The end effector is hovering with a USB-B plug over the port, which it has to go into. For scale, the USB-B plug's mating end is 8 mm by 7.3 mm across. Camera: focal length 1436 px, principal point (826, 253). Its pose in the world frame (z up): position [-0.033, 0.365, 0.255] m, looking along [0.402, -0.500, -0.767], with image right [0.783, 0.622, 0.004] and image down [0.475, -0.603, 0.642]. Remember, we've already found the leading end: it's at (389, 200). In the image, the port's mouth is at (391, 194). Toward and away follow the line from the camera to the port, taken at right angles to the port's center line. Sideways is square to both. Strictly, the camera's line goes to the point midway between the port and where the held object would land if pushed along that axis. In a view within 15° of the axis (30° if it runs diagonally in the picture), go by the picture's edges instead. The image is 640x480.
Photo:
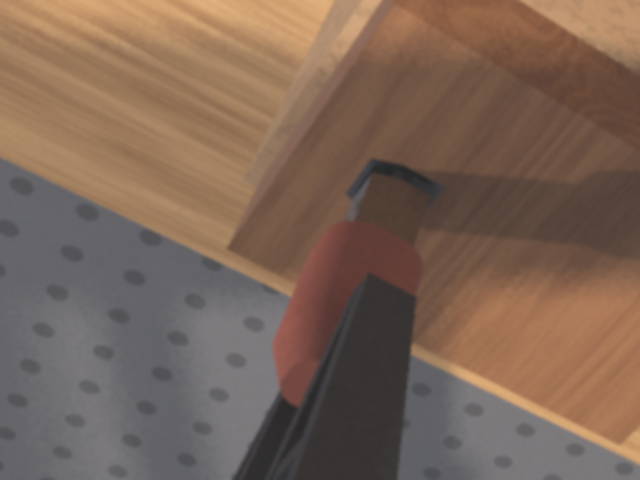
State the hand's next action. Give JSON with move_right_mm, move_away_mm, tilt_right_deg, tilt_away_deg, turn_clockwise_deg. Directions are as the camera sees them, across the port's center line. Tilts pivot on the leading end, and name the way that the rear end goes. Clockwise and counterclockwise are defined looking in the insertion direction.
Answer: {"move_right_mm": 0.0, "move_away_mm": -0.1, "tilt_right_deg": 0, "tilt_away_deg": 0, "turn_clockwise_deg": 0}

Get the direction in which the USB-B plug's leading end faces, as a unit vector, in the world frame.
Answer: [0.00, 0.00, -1.00]

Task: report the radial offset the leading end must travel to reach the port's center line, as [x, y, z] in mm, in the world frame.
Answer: [0.0, 0.1, 0.0]

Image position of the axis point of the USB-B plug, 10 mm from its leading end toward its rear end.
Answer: (370, 251)

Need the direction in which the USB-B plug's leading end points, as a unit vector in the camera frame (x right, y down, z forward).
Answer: [-0.01, -0.64, 0.77]

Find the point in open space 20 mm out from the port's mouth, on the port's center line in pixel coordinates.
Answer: (352, 301)

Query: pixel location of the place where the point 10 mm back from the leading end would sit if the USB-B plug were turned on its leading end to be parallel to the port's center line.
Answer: (370, 251)

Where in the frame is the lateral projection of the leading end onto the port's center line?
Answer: (389, 200)

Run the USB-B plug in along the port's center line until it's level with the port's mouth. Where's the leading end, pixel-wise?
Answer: (391, 194)
